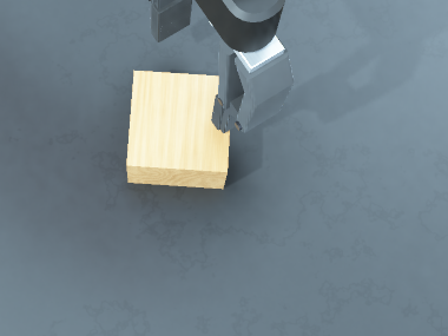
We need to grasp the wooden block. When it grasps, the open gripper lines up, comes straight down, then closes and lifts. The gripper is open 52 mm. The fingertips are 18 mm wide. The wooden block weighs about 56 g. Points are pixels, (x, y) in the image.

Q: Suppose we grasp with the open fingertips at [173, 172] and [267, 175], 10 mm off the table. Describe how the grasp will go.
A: A finger hits the wooden block on the way in.
